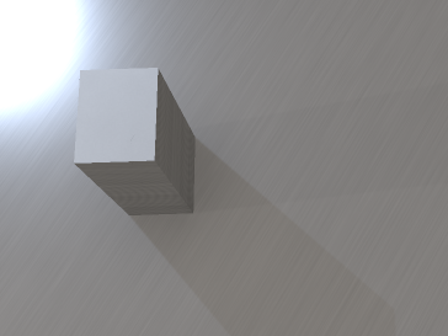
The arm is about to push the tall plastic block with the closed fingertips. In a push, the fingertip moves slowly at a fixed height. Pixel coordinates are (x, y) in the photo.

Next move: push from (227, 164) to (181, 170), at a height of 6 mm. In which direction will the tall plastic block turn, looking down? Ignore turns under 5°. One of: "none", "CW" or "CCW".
none
